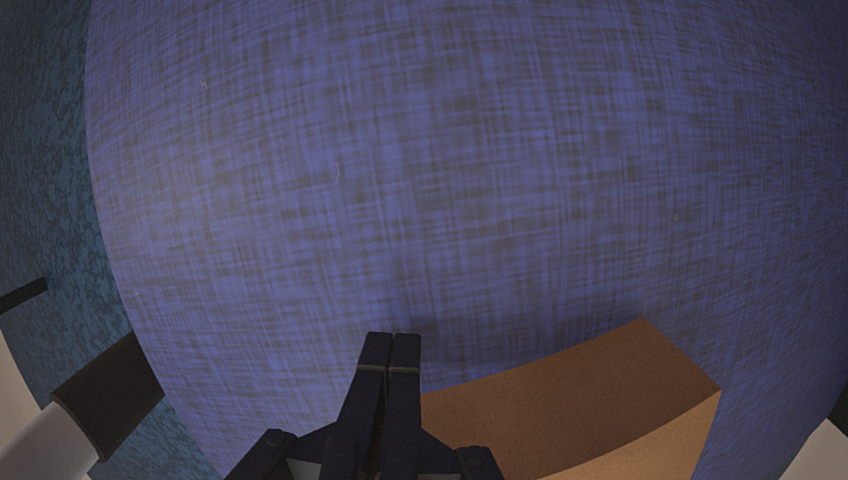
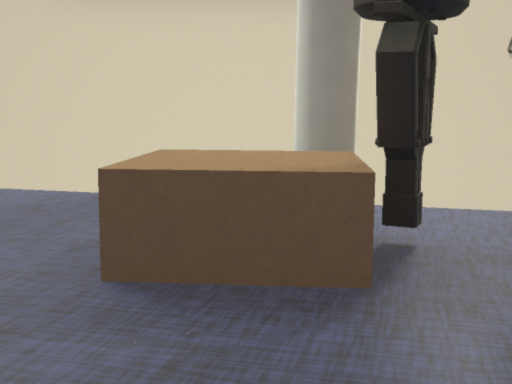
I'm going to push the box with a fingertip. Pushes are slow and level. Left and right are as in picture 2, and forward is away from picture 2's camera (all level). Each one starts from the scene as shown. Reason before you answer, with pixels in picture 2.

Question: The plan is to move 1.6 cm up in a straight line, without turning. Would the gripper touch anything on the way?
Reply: Path of the gripper's tip: (401, 224) to (402, 199)
Height above the table: 1.2 cm to 2.8 cm
Nothing is in the way.
Answer: No

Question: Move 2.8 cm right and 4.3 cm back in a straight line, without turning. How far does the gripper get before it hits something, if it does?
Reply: Path of the gripper's tip: (401, 224) to (469, 238)
Height above the table: 1.2 cm to 1.2 cm
Nothing is in the way.
Answer: All the way

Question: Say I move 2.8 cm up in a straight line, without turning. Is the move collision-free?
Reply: Path of the gripper's tip: (401, 224) to (403, 180)
Height above the table: 1.2 cm to 4.0 cm
Nothing is in the way.
Answer: Yes.
